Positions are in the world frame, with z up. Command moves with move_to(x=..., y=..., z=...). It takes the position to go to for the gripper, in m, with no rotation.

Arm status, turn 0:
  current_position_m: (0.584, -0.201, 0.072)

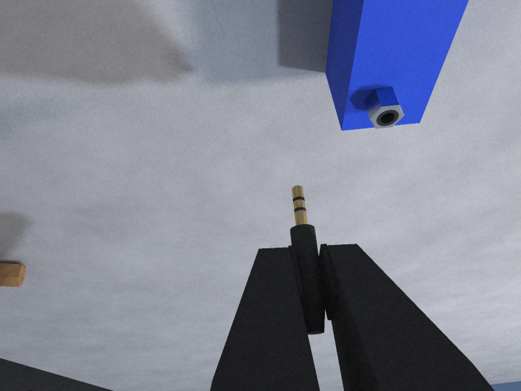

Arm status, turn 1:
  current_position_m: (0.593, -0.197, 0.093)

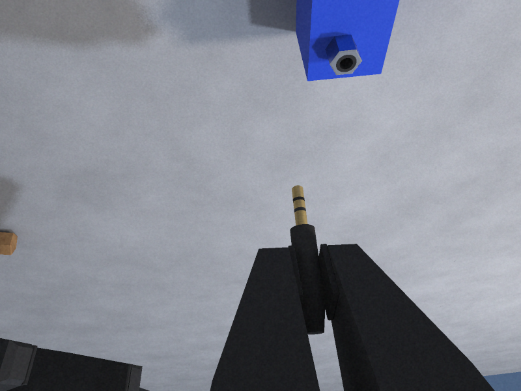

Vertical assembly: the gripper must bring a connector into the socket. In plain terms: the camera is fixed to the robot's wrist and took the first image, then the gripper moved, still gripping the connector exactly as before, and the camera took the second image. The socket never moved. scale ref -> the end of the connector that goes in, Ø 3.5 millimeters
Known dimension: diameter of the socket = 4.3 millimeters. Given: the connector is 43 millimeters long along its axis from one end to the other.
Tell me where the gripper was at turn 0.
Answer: (0.584, -0.201, 0.072)

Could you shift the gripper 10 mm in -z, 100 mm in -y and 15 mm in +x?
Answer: move_to(x=0.608, y=-0.297, z=0.083)
